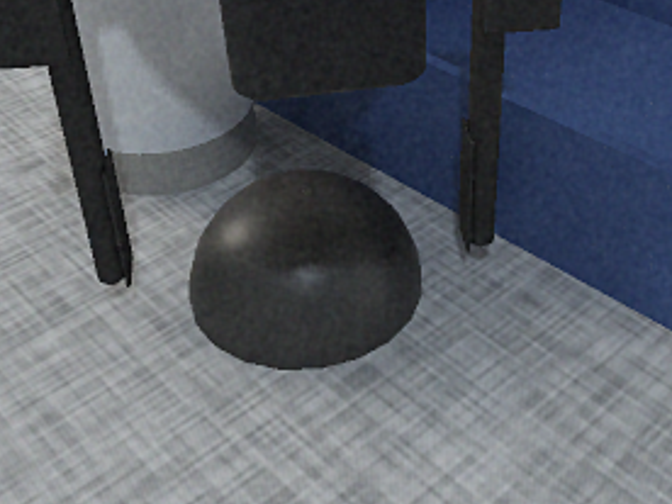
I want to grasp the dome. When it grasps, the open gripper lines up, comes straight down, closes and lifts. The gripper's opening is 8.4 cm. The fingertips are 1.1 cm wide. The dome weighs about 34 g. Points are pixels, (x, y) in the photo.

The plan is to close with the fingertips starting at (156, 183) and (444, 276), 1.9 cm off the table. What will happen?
It slips out of the fingers as they lift.
